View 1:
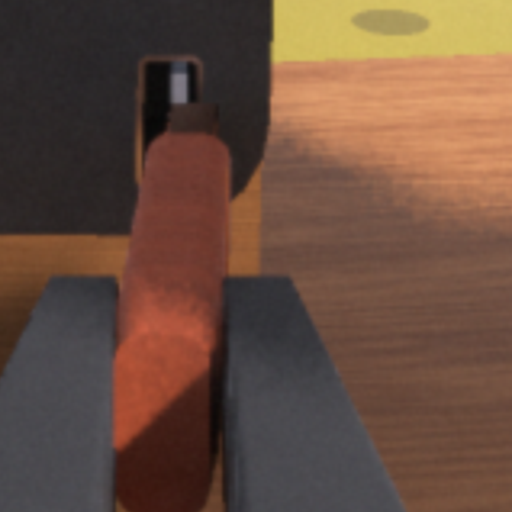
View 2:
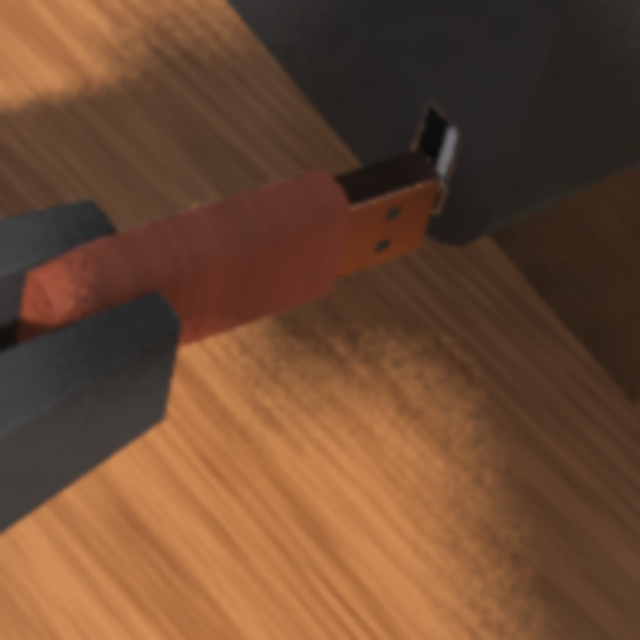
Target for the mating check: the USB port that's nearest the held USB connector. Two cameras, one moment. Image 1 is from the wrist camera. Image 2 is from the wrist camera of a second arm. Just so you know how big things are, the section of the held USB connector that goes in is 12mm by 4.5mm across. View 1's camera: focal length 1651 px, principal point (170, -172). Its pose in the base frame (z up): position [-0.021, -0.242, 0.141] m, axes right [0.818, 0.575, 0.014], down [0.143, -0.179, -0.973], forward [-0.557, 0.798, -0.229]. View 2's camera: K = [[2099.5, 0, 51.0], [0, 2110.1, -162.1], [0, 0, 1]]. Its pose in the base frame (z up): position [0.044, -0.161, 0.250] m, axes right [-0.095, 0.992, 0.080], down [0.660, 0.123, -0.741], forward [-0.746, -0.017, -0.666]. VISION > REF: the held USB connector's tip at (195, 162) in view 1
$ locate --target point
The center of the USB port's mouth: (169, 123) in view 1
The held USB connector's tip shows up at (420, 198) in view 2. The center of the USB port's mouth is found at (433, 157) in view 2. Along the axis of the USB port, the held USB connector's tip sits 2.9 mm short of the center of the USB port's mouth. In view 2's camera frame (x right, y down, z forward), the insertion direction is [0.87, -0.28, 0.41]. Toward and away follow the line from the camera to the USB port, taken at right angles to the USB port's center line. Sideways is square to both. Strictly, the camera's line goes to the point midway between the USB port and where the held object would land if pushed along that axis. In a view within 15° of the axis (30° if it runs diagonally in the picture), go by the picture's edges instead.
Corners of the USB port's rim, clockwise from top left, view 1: (142, 60), (198, 61), (196, 185), (141, 184)
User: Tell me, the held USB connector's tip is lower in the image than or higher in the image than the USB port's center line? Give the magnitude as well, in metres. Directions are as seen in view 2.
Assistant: Lower, 0.003 m
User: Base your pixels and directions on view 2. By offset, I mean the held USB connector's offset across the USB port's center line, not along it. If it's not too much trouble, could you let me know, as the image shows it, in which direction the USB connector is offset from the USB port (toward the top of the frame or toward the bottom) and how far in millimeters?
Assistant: Toward the bottom of the frame, 3 mm
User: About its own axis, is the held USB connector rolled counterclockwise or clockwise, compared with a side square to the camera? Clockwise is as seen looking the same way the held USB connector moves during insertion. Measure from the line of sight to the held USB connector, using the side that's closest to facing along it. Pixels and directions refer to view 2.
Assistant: Counterclockwise
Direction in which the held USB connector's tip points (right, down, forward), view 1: [0.06, -0.19, 0.98]
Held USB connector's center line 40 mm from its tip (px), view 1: (167, 381)
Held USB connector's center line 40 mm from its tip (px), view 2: (90, 311)
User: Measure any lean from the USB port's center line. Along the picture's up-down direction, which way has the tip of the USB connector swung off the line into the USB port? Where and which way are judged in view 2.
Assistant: Downward
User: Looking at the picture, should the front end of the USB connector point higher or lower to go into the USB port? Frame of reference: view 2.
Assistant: higher
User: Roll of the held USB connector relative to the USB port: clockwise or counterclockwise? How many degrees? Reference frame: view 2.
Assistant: Counterclockwise, 0.8°
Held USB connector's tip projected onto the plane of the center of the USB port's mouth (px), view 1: (194, 149)
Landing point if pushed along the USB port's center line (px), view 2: (441, 189)
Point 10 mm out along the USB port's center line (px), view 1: (169, 168)
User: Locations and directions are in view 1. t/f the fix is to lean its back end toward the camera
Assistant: false
